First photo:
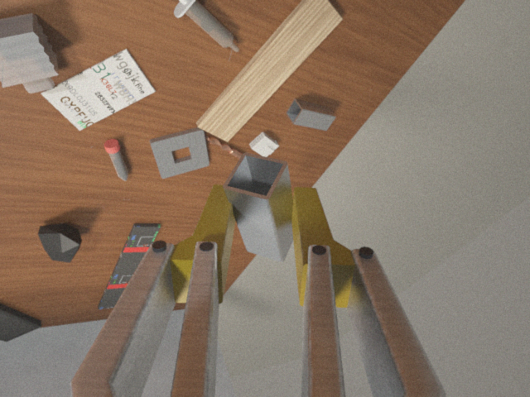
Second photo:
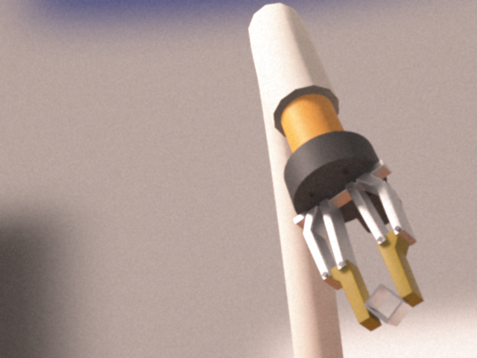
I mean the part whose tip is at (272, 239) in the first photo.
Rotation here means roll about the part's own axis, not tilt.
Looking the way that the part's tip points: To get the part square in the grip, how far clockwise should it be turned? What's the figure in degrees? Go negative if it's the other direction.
-23
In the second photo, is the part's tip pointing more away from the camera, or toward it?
Toward
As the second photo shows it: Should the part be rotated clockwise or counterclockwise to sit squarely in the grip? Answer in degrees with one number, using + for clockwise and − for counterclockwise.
23
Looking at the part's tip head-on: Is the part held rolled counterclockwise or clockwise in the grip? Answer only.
Counterclockwise
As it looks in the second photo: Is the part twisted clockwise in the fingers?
No
